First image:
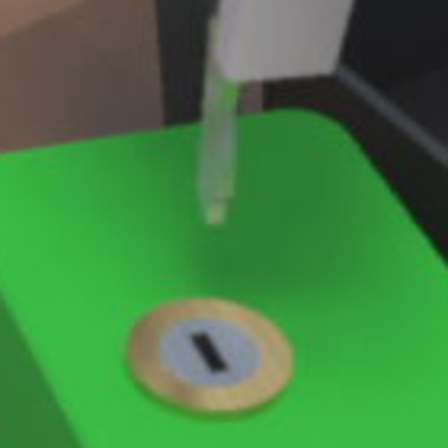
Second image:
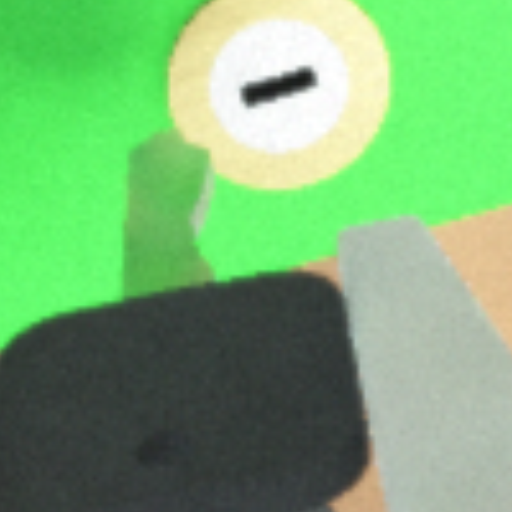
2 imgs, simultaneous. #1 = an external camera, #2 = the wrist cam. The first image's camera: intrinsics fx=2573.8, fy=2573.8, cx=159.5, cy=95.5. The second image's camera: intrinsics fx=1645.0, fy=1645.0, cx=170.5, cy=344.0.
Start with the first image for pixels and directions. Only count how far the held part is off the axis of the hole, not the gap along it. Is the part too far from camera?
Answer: Yes
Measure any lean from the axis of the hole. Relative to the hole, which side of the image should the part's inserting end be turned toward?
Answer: Left
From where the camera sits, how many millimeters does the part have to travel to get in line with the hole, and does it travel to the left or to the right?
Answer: 2 mm, to the right
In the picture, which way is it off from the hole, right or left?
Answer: left
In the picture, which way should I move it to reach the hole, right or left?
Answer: right
